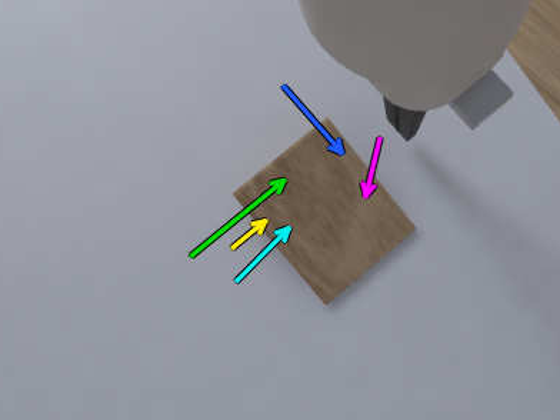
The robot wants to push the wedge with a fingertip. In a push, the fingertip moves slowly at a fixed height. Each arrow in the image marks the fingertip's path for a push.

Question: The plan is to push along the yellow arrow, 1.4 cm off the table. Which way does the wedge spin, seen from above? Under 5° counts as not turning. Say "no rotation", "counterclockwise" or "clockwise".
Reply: no rotation
